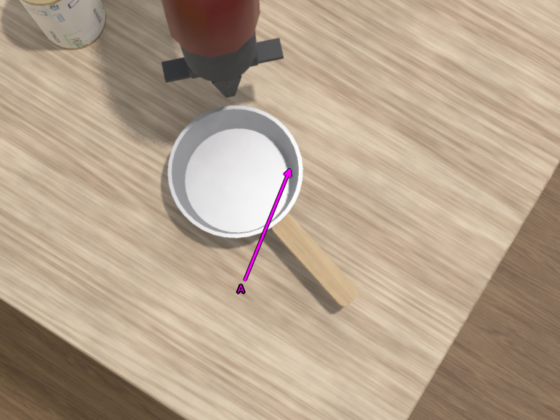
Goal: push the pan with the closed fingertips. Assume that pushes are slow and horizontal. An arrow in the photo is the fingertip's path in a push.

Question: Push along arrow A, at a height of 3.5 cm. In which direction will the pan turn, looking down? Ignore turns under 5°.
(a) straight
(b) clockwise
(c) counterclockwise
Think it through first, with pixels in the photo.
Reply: The push goes from (244, 280) to (289, 170).
In the photo, it goes mostly up.
The center of mass is at (241, 182).
The push's line passes right of the center of mass.
Pushing up, right of the center of mass, turns it counterclockwise.
Answer: c
